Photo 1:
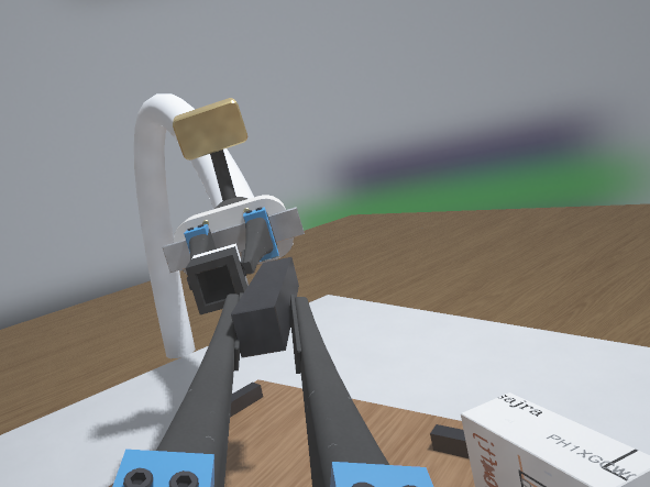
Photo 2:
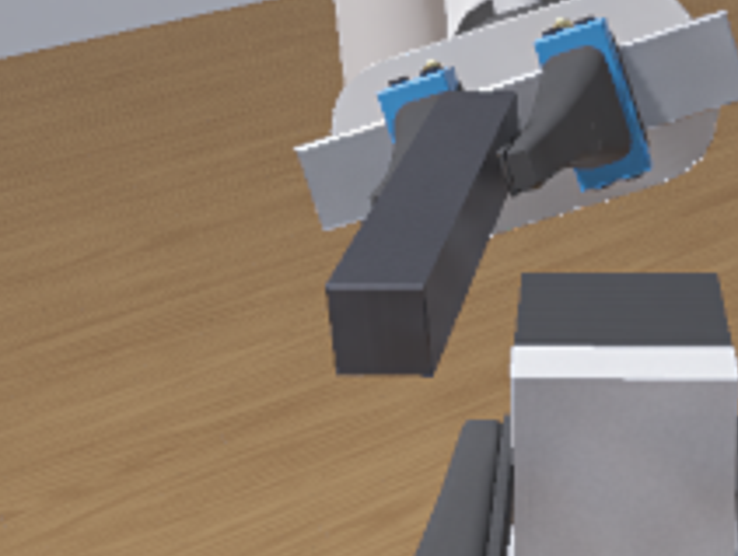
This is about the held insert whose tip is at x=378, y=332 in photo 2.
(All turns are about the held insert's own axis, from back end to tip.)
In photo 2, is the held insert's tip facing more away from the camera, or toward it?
Toward
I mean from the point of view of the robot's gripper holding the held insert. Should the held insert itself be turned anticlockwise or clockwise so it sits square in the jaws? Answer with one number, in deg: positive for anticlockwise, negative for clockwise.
-15.0
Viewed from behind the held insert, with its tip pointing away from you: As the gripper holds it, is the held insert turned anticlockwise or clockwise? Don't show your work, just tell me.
Anticlockwise
